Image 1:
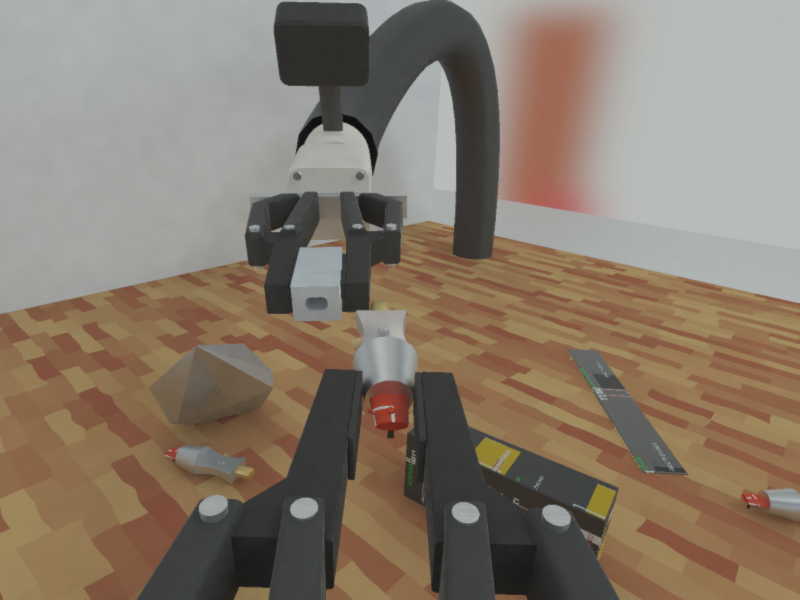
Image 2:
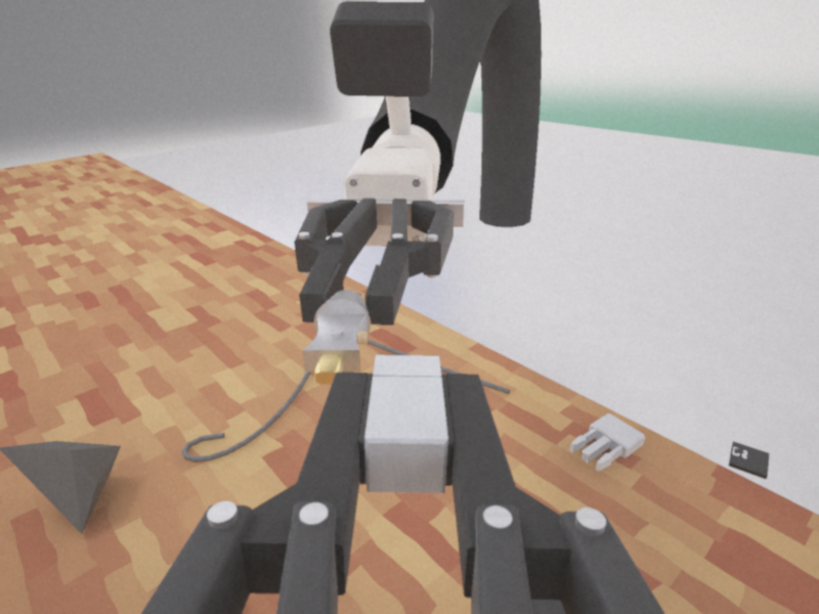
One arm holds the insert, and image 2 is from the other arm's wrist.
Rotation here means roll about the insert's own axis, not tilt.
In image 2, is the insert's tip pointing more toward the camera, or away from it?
Toward

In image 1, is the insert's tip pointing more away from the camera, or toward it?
Away

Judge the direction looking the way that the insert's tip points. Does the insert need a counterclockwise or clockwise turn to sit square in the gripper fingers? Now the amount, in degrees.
0 degrees
